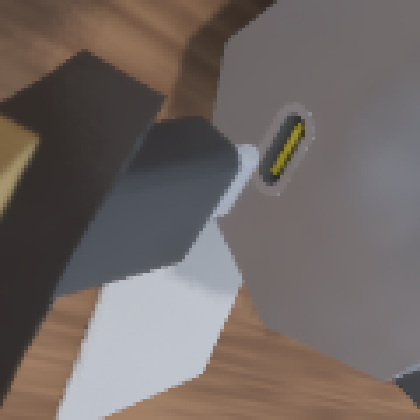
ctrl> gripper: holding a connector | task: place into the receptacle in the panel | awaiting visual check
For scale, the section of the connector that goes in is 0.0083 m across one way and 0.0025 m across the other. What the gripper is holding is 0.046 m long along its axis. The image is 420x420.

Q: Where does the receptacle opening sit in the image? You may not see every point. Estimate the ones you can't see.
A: x=281, y=149
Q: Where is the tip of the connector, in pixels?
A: x=236, y=178
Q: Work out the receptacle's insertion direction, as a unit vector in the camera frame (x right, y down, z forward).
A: [0.49, -0.09, 0.87]
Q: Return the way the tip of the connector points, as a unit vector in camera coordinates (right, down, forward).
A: [0.40, -0.12, 0.91]
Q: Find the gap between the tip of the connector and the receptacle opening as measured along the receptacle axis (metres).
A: 0.011 m
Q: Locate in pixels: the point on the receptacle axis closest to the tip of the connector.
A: x=206, y=158
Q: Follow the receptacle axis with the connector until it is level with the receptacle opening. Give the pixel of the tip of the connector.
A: x=310, y=168
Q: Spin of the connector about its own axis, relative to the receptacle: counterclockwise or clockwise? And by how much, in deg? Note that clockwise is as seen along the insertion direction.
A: Clockwise, 1°
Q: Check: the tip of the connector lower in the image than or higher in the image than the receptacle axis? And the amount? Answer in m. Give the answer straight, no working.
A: Lower, 0.002 m
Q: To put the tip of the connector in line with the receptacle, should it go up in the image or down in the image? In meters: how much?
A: Up, 0.002 m
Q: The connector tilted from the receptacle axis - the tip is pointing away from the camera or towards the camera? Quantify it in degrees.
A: Away, 5°
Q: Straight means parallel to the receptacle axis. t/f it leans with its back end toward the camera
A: true
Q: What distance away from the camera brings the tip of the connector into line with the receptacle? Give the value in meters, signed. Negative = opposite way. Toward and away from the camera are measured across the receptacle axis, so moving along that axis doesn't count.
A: +0.003
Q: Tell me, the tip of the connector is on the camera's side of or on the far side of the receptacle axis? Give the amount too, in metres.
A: Camera's side, 0.003 m
